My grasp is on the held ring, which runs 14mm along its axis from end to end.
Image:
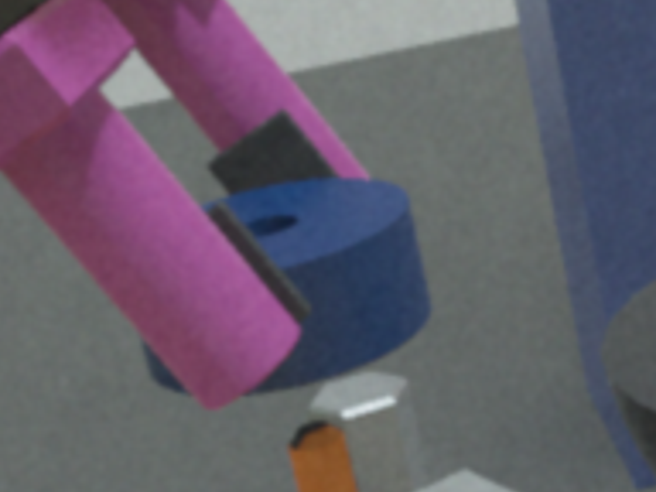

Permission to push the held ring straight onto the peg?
Yes. It's lined up and straight, so guide it straight on.

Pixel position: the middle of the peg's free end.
(312, 427)

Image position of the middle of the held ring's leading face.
(291, 337)

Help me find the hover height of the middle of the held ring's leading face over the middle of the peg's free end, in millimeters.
12

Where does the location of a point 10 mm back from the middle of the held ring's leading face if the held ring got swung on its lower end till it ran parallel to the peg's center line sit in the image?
(273, 259)

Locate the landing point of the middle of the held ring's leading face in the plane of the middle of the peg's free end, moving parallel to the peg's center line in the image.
(312, 427)
